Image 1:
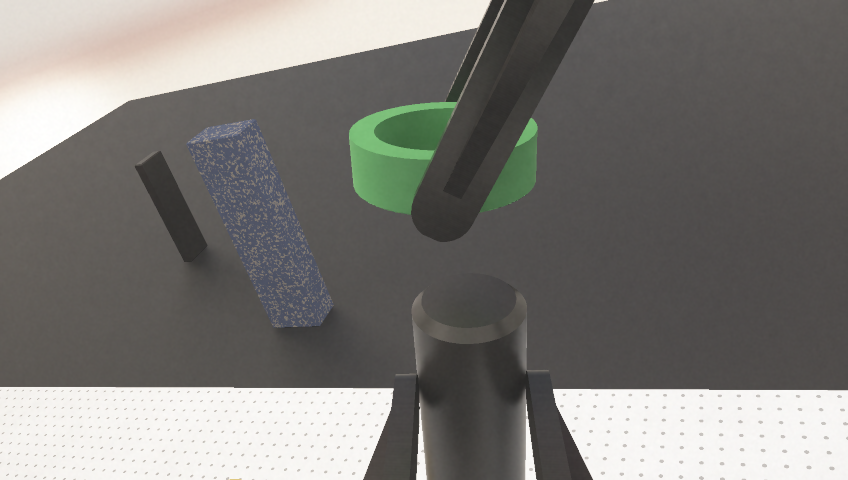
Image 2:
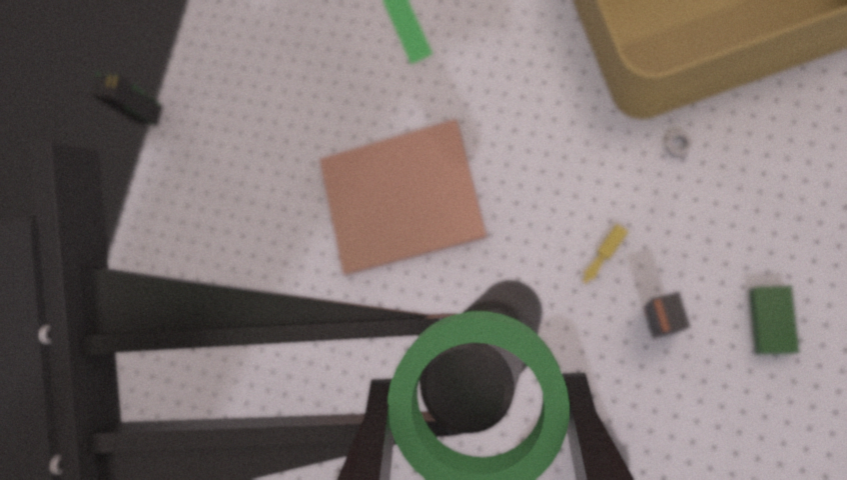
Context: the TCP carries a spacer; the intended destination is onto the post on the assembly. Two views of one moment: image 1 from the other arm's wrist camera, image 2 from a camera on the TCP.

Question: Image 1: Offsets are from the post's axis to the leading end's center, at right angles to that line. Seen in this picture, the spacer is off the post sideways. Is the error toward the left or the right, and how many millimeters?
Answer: Toward the left, 3.4 mm
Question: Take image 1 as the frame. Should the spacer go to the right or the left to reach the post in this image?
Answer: The right
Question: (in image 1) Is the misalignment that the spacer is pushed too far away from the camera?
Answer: Yes
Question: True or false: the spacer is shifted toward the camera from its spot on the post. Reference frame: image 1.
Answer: False
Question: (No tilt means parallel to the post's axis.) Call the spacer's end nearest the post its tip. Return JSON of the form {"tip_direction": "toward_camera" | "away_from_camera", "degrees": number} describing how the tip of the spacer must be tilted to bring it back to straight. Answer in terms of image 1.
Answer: {"tip_direction": "away_from_camera", "degrees": 4.0}
